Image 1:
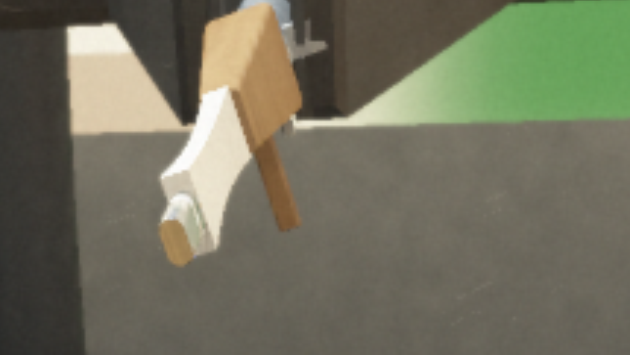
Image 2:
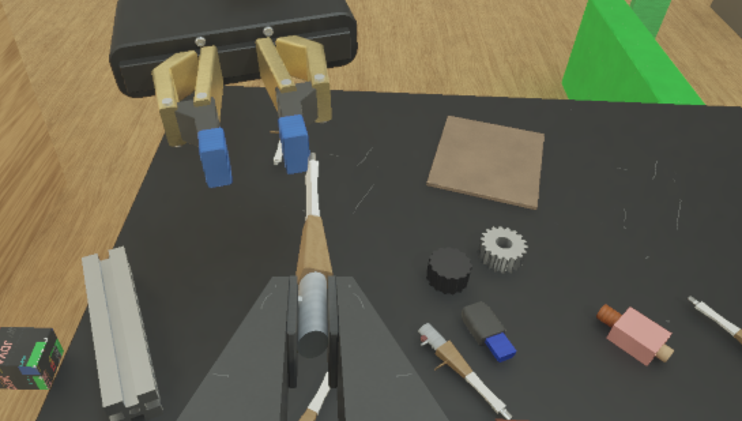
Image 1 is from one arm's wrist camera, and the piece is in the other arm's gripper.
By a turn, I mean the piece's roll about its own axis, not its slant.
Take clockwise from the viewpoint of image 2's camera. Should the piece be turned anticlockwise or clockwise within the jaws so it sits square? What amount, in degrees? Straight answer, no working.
16° anticlockwise
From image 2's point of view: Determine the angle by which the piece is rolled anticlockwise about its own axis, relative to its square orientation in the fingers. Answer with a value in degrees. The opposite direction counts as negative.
-16
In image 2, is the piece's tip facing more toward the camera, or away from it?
away
